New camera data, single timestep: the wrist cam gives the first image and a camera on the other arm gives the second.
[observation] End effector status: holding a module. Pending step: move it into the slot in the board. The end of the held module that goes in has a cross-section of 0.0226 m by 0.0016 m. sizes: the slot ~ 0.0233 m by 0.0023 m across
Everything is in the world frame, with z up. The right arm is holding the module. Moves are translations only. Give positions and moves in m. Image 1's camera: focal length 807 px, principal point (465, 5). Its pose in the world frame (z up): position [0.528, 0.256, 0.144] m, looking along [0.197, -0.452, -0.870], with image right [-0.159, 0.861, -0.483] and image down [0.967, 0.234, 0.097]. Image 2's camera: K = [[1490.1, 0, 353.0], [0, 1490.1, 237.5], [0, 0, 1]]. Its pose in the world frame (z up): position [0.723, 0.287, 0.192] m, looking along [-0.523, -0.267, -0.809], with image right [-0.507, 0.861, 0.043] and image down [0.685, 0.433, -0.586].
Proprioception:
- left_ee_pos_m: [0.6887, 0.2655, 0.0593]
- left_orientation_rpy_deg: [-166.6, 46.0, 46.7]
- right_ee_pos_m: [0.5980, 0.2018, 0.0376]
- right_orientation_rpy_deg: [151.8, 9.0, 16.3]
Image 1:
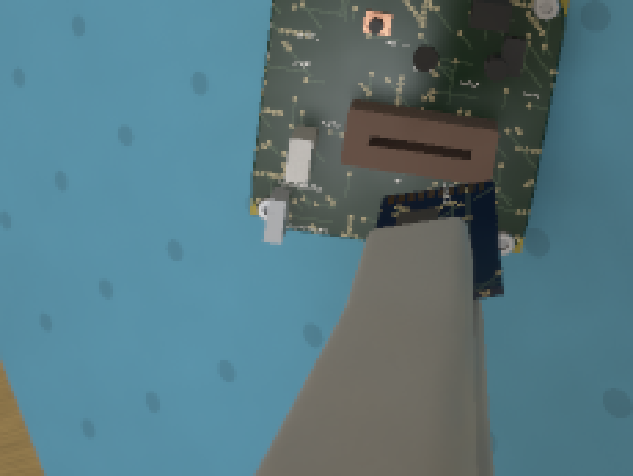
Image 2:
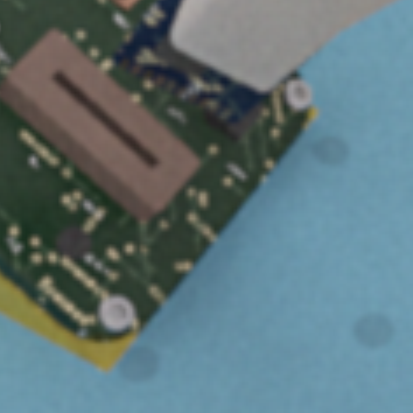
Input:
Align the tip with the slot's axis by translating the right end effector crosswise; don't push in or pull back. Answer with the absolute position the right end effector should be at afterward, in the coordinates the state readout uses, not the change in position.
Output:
[0.5983, 0.1975, 0.0400]
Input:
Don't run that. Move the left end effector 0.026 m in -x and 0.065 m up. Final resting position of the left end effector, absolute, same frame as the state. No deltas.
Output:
[0.6627, 0.2655, 0.1243]
